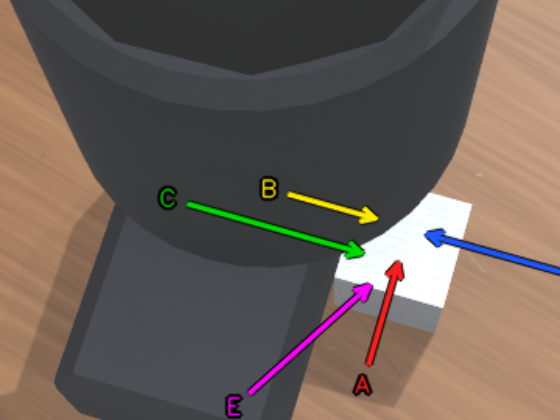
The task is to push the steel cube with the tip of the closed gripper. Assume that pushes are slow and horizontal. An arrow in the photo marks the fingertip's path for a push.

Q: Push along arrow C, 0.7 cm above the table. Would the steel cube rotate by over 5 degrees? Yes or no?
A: No
